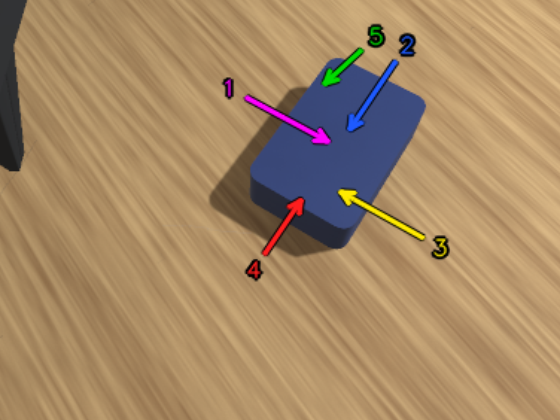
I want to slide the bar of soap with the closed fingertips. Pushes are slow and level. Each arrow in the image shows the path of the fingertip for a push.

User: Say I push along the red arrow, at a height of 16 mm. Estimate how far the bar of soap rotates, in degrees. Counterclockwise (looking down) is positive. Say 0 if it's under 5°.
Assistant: 0
